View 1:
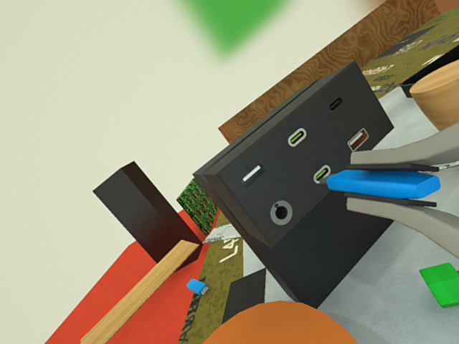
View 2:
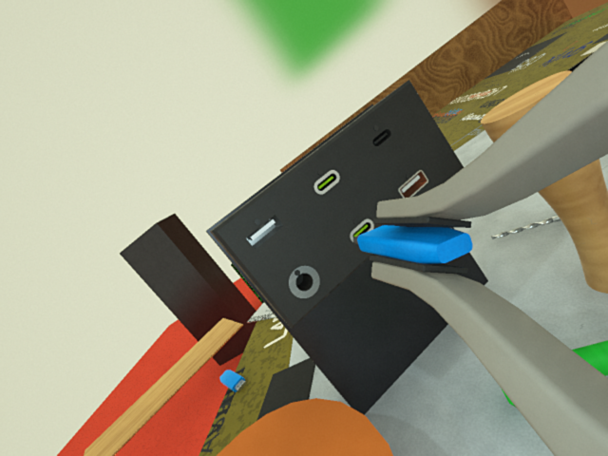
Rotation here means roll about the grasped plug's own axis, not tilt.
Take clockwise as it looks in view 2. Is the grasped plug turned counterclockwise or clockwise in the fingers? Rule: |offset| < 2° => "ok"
counterclockwise

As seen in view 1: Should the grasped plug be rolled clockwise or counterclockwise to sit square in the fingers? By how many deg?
clockwise, 26°

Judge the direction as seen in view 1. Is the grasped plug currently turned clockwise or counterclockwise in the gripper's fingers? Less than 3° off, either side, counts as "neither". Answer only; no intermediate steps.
counterclockwise

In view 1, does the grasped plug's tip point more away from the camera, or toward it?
away
